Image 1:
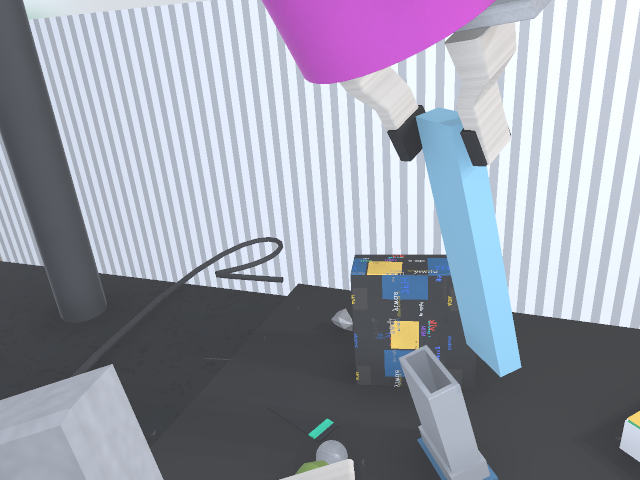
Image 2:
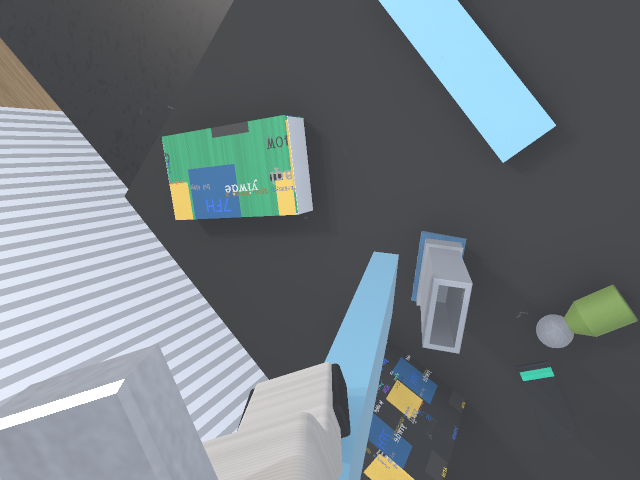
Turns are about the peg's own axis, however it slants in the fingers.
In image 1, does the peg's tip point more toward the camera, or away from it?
away
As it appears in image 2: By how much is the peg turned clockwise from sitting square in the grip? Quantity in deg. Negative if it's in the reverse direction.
23
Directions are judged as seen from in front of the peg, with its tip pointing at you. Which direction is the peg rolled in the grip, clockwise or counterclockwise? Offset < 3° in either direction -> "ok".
counterclockwise
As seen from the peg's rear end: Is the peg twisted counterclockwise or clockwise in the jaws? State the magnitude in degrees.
23° clockwise
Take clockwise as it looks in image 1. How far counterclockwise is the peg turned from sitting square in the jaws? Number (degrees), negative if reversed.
-23
